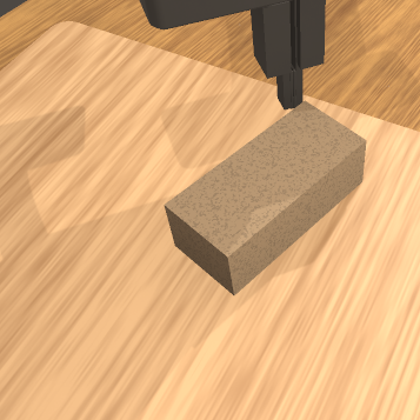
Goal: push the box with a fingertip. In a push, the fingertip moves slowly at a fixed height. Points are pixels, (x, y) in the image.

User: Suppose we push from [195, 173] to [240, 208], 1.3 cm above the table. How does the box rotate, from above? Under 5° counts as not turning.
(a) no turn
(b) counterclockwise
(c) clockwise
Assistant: b
